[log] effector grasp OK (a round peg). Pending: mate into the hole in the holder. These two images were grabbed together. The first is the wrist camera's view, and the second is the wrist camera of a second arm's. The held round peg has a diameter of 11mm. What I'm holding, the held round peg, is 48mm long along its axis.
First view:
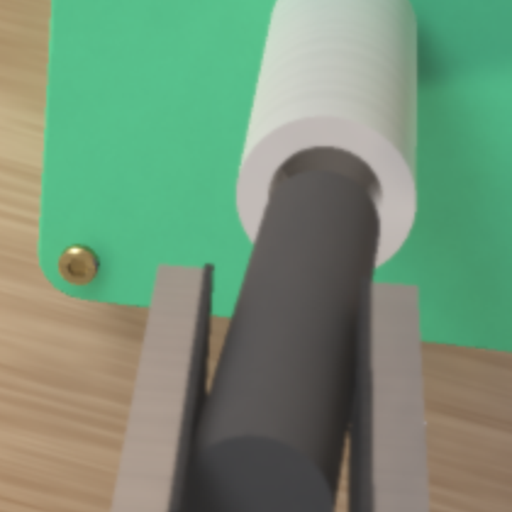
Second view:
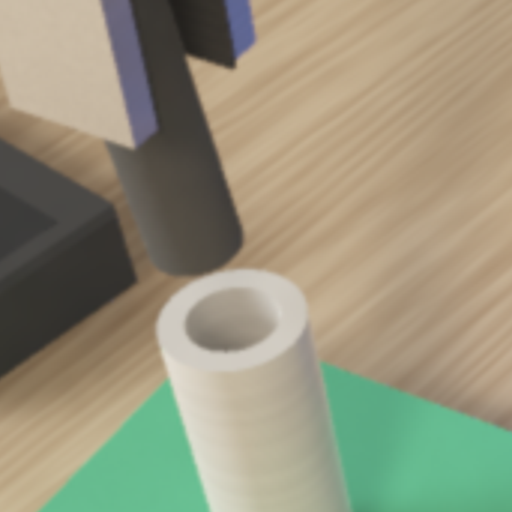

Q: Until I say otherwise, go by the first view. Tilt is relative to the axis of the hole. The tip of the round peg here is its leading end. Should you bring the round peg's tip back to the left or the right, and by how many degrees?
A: The left, 3°
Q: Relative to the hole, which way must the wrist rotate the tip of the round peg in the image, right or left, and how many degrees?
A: Left, 3 degrees
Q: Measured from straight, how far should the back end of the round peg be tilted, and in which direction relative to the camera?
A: 2°, away from the camera
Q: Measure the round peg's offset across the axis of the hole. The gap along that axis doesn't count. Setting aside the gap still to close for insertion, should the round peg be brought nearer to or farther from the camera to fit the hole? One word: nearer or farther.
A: farther
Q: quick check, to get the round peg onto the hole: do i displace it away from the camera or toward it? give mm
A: away from the camera, 2 mm
